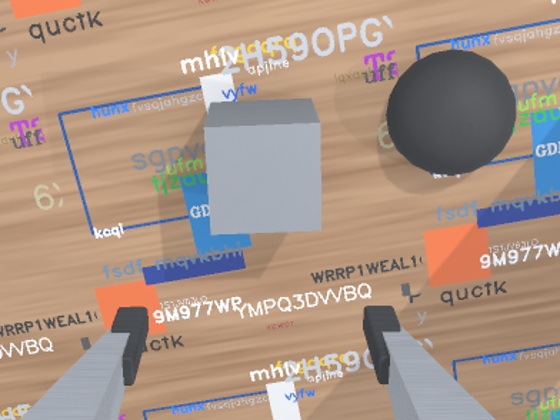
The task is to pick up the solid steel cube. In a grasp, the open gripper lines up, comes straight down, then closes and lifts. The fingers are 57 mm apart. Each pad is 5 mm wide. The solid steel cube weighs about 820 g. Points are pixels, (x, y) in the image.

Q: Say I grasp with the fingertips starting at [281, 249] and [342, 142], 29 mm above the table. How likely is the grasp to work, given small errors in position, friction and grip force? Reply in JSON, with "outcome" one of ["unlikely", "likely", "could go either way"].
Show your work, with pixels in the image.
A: Way in: clear.
The fingers overlap it by 18 mm from their tips.
They meet a corner or a slope.
That's too steep for friction to hold.
Answer: {"outcome": "unlikely"}
